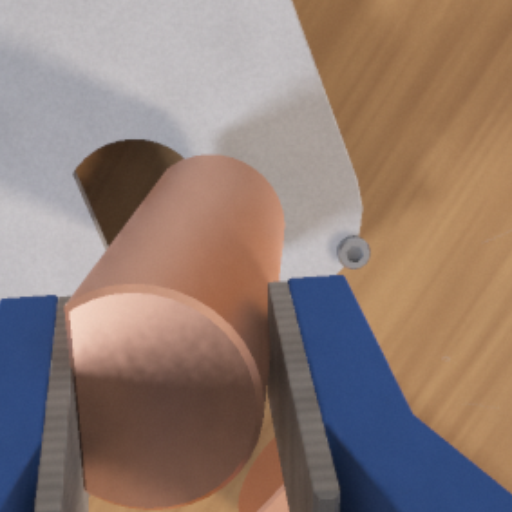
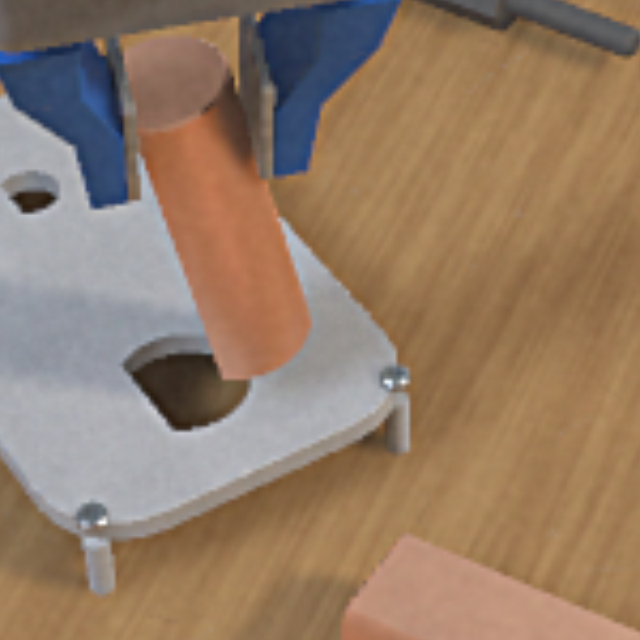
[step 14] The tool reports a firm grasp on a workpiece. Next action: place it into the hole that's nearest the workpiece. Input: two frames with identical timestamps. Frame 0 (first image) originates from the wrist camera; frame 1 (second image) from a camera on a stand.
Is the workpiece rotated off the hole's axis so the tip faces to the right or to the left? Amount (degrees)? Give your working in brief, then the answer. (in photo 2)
Tip at (248, 333)
50 mm back along its center line: (184, 151)
If it were straight, that would be at (230, 137)
The difference has a component of 47.1 px to the left
At about 5.54 px/mm, that's 47.1 / 5.54 = 8.5 mm
Its back end leans asin(8.5 / 50) = 10° that way, so its tip points to the right
Answer: right, 10°
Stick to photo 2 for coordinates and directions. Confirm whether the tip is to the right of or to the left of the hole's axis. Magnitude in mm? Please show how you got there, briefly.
Tip at (248, 333), hole at (182, 381)
Gap along the axis ≈ 10.6 mm
Pushed straight in, it lands at (252, 371)
Its miss has a component of 69.7 px to the right
Scale that way ≈ 5.12 px/mm
Offset = 69.7 / 5.12 = 13.6 mm
Answer: right, 13.6 mm
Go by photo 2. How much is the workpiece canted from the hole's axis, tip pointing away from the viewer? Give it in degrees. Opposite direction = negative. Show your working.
If it were straight, the workpiece would be seen about 46° from end-on
It's seen about 44° from end-on
Its back end leans 46 - 44 = 2° toward the viewer, so its tip points away from the viewer
Answer: +2
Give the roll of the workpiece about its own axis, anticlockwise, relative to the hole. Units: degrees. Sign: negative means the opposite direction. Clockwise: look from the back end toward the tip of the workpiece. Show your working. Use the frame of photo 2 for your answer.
Across its tip, its midline runs from (203, 347) to (293, 319)
Matched to the hole, that would run from (208, 357) to (288, 309)
So it's rolled about 18° clockwise
Answer: -18
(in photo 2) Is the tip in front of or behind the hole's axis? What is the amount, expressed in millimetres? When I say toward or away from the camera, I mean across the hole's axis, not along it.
behind, 0.8 mm
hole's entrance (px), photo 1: (135, 210)
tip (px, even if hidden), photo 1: (212, 224)
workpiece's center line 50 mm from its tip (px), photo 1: (167, 335)
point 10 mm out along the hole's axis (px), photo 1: (134, 223)
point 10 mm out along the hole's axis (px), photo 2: (178, 345)
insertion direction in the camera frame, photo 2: [-0.02, 0.71, 0.70]
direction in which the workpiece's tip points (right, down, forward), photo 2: [0.14, 0.66, 0.74]
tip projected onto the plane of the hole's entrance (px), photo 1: (208, 210)
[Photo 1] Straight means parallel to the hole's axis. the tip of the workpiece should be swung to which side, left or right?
left
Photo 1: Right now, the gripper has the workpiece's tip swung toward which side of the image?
Right
